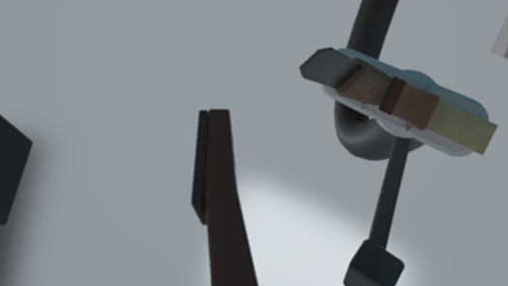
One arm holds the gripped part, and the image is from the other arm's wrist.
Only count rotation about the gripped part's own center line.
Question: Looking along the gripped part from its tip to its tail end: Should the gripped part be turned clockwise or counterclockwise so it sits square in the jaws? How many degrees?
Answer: 25 degrees counterclockwise
